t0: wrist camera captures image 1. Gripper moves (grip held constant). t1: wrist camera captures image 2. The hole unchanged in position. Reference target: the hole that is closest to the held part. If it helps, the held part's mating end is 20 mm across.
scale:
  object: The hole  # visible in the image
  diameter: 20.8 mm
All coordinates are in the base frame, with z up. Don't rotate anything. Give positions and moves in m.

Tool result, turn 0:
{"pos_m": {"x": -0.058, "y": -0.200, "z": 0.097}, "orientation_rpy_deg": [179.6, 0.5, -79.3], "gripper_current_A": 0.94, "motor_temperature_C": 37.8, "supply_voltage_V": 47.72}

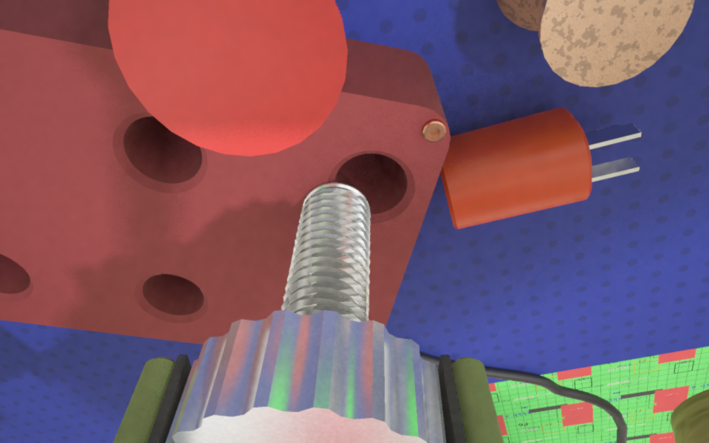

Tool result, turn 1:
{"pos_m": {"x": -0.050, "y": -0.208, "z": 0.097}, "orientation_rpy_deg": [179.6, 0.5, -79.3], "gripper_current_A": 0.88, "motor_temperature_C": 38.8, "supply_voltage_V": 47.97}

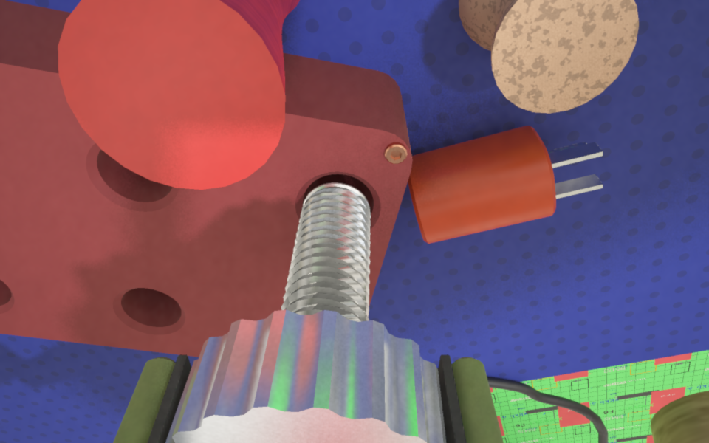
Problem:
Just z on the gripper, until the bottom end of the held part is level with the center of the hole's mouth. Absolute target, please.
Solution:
{"x": -0.050, "y": -0.208, "z": 0.097}
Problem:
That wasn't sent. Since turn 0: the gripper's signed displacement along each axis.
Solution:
{"x": 0.008, "y": -0.008, "z": 0.000}
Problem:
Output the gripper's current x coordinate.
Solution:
-0.050 m
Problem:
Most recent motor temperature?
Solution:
38.8 C
